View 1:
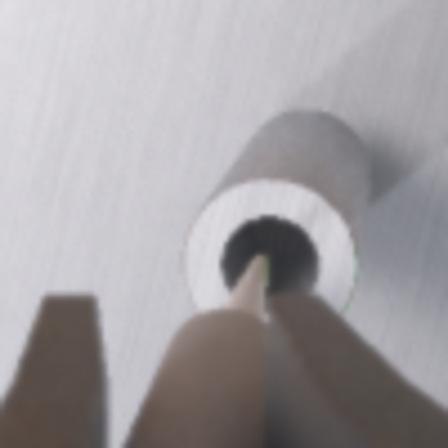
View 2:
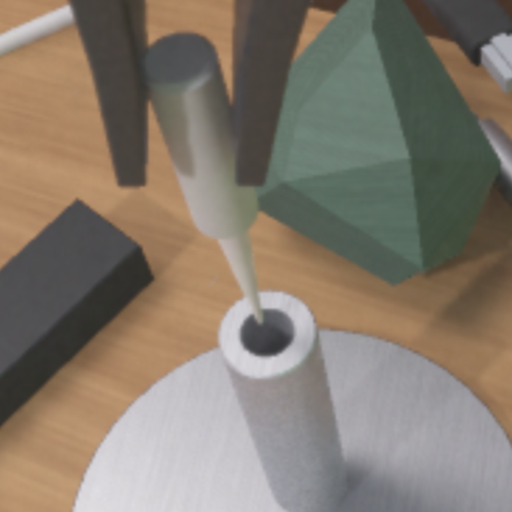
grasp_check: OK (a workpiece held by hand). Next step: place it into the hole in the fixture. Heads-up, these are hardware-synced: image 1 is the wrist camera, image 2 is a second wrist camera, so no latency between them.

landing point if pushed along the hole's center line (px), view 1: (262, 256)
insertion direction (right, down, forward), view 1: [0.17, -0.24, 0.95]
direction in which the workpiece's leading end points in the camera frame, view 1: [0.17, -0.30, 0.94]
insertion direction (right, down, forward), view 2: [0.18, 0.50, 0.85]
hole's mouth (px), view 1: (270, 265)
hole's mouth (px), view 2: (266, 332)
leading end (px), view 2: (260, 320)
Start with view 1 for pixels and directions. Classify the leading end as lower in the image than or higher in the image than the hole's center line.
higher
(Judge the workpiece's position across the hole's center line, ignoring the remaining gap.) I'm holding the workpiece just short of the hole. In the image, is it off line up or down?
up
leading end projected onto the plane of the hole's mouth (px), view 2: (262, 328)
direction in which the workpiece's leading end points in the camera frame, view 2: [0.18, 0.45, 0.88]
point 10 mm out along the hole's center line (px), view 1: (263, 281)
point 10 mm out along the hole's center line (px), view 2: (259, 306)
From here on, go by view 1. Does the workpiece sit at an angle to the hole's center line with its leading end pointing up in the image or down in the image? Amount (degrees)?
up, 3 degrees
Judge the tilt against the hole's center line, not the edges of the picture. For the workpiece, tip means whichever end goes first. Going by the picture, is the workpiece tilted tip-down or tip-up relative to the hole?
tip-up
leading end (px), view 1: (260, 261)
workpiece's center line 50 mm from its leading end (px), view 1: (215, 401)
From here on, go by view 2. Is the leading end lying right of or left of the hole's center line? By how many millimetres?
left, 1 mm
